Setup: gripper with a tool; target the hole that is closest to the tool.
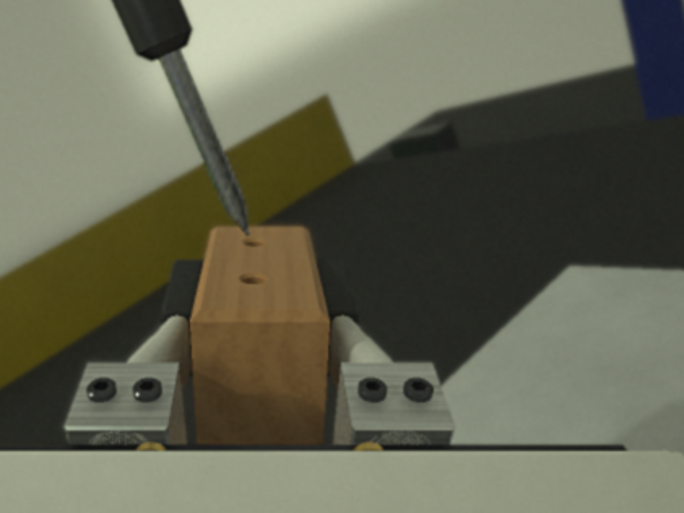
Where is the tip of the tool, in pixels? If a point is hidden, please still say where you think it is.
[247, 235]
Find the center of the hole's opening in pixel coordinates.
[253, 278]
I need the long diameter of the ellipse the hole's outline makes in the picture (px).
22 px
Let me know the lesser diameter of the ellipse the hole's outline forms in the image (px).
9 px
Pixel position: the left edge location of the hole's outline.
[241, 278]
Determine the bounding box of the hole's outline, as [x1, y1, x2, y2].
[242, 274, 264, 282]
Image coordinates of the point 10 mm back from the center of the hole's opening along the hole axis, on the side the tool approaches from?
[252, 235]
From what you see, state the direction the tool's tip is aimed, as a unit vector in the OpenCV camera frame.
[0.38, 0.85, 0.38]
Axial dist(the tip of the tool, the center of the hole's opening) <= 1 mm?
no
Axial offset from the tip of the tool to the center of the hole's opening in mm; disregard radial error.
12.4 mm
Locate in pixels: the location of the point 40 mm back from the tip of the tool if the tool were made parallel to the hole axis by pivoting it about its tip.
[245, 13]
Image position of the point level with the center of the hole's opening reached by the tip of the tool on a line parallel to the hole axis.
[248, 291]
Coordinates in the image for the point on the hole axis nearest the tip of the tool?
[252, 224]
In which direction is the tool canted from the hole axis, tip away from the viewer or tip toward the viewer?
toward
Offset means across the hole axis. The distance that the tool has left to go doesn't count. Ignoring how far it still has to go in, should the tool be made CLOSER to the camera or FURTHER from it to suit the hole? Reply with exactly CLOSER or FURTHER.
FURTHER
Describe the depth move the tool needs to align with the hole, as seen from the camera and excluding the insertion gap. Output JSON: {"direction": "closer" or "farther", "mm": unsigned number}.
{"direction": "farther", "mm": 6.8}
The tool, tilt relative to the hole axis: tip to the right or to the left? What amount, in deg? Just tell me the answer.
right, 22°
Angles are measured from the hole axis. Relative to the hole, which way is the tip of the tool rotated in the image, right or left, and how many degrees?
Right, 22 degrees
